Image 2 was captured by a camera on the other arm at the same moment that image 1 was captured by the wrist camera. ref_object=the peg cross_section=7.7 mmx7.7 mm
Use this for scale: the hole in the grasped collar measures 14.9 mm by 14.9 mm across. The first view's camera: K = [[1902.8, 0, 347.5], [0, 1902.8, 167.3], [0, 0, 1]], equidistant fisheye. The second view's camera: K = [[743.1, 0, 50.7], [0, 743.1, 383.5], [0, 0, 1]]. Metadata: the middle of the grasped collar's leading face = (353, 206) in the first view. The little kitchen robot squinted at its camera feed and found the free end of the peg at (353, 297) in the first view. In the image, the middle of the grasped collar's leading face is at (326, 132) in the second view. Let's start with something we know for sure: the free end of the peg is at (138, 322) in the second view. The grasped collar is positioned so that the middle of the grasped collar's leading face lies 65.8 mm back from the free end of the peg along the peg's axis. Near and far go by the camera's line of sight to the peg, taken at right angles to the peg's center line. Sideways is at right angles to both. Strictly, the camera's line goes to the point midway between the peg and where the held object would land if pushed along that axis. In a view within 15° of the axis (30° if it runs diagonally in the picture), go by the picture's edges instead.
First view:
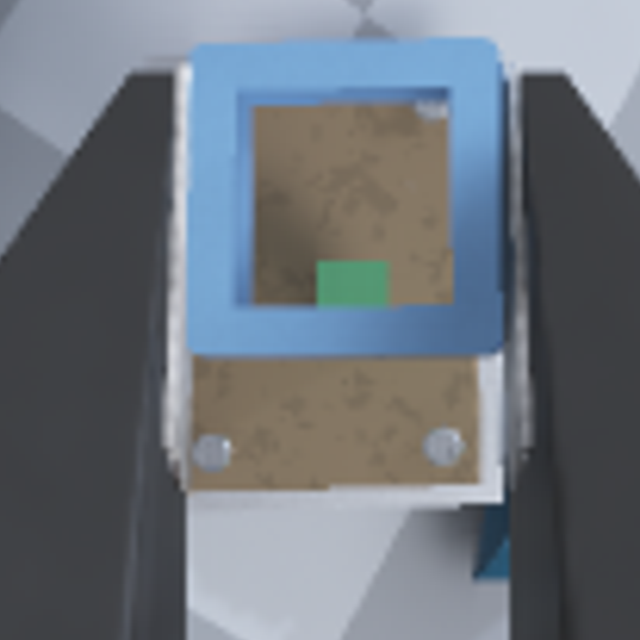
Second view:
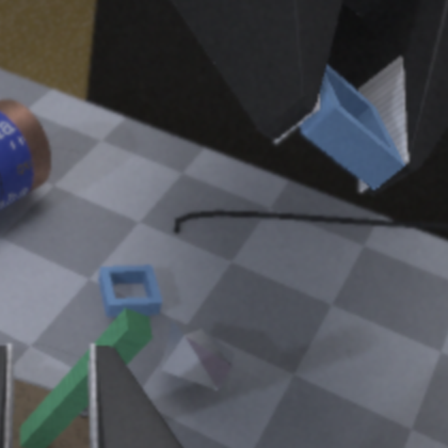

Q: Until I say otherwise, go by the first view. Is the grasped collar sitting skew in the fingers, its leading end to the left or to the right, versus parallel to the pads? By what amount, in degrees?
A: Right, 7°
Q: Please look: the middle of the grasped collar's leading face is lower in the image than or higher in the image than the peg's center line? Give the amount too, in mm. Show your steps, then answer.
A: Leading end at (353, 206), peg at (353, 297)
Gap along the axis ≈ 65.8 mm
Pushed straight on, it lands at (352, 267)
Its miss has a component of 29.3 px toward the top of the picture
Scale that way ≈ 9.4 px/mm
Offset = 29.3 / 9.4 = 3.1 mm
Answer: Higher, 3.1 mm
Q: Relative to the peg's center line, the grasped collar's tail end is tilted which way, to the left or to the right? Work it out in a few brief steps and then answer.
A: Leading end at (353, 206)
10 mm back along its center line: (336, 192)
If it were straight, that would be at (354, 191)
The difference has a component of 17.6 px to the left
At about 15.03 px/mm, that's 17.6 / 15.03 = 1.2 mm
Its tail end leans asin(1.2 / 10) = 7° that way, so its leading end points to the right
Answer: Left
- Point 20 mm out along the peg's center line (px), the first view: (353, 286)
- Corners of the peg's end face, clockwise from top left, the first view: (315, 261), (388, 259), (390, 332), (317, 334)
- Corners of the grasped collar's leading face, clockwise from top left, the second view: (279, 74), (347, 130), (375, 192), (302, 134)
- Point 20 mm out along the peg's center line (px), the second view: (185, 272)
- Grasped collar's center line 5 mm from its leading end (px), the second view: (347, 113)
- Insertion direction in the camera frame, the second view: [-0.48, 0.55, 0.68]
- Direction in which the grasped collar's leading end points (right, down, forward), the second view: [-0.58, 0.52, 0.63]
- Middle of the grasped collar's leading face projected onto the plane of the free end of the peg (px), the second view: (140, 331)
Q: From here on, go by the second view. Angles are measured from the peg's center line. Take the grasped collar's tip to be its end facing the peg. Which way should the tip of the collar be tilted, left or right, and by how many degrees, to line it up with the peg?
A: Right, 6 degrees
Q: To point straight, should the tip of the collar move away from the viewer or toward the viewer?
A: away
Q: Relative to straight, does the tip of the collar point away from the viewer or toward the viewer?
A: toward
